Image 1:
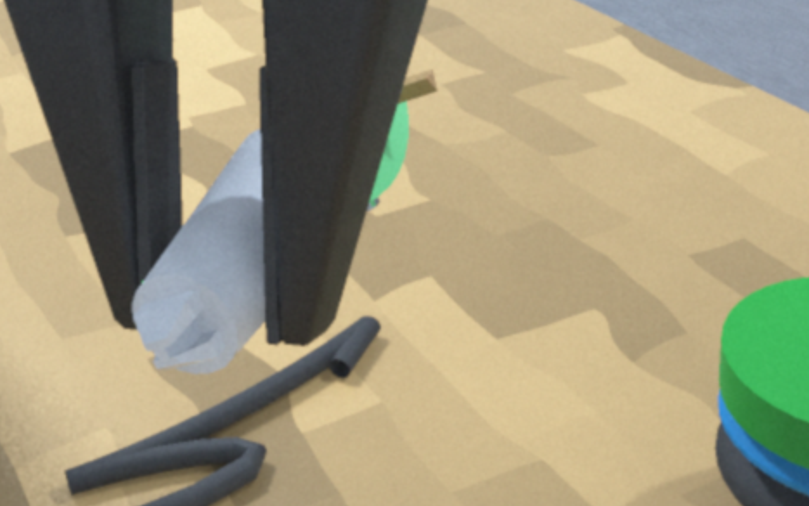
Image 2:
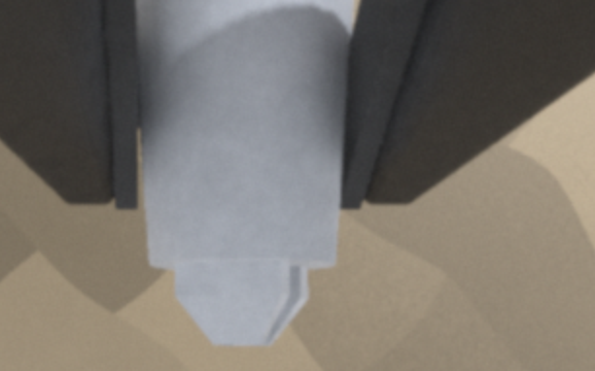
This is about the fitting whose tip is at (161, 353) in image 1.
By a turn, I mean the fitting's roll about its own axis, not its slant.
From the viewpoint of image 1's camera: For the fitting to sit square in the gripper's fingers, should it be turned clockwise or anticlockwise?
Clockwise
